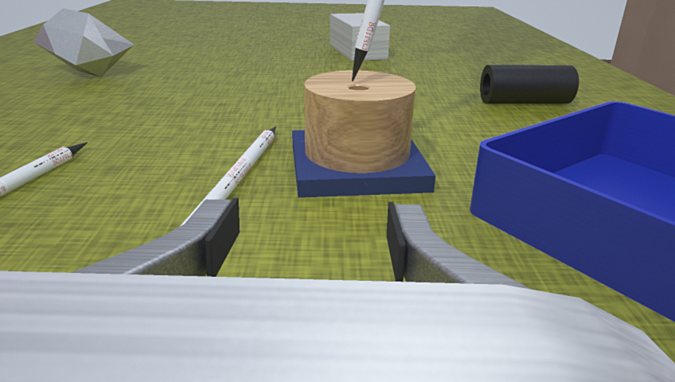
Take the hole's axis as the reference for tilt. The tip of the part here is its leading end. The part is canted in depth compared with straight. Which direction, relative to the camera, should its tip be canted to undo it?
Away from the camera
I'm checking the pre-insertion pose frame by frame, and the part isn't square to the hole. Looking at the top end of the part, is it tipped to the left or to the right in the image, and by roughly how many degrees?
To the right, about 15°
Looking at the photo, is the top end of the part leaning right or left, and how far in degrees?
Right, 15°
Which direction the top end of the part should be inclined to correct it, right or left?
It should be inclined to the left.
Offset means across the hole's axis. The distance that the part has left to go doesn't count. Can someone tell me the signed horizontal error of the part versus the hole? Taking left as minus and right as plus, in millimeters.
-3.3 mm
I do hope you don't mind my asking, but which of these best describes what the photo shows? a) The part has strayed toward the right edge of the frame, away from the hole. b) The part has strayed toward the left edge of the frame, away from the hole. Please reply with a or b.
b
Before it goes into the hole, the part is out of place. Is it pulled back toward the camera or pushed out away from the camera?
Pushed out
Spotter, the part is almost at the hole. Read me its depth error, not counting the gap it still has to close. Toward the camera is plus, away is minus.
-3.3 mm
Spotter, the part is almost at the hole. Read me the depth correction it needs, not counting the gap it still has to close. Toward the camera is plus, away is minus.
+3.3 mm
